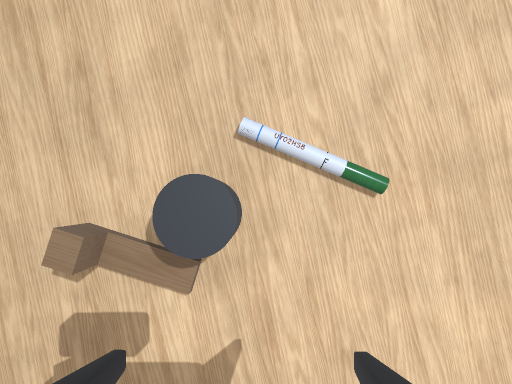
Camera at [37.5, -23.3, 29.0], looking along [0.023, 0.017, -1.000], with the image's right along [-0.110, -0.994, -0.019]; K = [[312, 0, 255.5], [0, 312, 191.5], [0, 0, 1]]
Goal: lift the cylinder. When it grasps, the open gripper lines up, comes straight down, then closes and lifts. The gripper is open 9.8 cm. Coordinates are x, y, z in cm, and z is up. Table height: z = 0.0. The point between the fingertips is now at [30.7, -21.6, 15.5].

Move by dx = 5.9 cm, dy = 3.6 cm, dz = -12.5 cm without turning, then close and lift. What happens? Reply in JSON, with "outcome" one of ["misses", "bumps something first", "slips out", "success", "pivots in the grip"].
{"outcome": "success"}

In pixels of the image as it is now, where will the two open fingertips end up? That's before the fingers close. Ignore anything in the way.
[141, 216] and [258, 216]

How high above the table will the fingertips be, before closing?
3.0 cm
